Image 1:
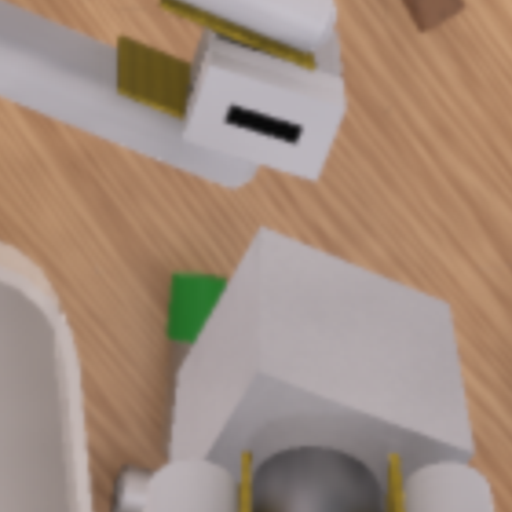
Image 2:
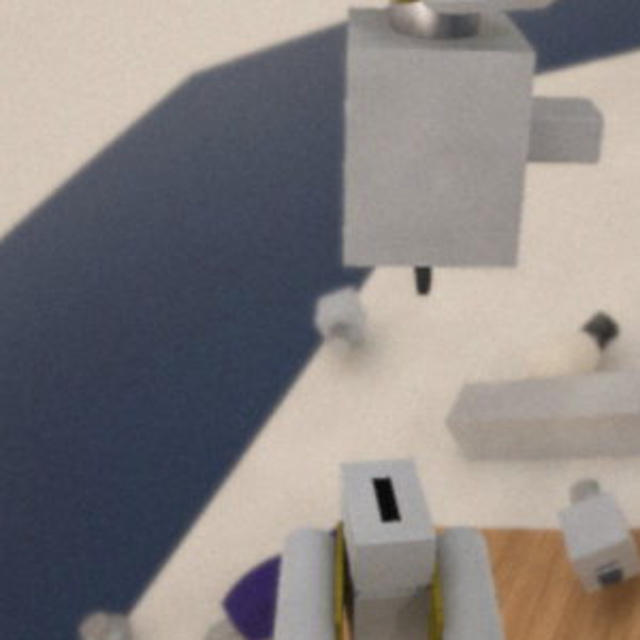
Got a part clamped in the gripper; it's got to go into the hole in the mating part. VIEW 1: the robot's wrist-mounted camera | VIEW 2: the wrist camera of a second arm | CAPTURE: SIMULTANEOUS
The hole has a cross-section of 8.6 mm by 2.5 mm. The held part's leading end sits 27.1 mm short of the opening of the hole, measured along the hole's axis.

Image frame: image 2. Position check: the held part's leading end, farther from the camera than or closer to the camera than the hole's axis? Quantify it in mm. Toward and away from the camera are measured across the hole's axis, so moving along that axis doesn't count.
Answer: 7.2 mm farther
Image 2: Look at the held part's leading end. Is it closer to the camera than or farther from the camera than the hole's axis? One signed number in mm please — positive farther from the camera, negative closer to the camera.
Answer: 7.2
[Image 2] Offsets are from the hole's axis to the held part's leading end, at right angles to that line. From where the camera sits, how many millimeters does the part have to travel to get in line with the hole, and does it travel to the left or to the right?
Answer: 3.0 mm, to the left
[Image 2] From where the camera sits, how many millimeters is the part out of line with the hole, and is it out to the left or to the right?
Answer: 3.0 mm, to the right
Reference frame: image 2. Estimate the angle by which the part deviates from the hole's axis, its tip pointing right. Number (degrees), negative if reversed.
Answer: -1
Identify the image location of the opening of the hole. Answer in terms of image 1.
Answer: [263, 124]
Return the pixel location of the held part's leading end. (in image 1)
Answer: [311, 299]
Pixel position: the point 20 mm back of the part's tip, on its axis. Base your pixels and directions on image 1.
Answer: [314, 419]
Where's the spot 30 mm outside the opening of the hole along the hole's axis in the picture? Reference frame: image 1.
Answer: [262, 260]
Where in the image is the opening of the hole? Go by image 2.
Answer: [386, 499]
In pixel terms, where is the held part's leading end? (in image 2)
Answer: [420, 283]
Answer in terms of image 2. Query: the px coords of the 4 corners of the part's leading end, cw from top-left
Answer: [413, 271], [424, 271], [428, 295], [417, 295]
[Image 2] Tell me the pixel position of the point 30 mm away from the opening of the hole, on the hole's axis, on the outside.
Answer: [394, 289]
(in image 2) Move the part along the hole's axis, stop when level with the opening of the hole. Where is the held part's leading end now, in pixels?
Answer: [411, 464]
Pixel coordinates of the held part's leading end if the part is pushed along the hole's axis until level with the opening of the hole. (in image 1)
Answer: [305, 173]
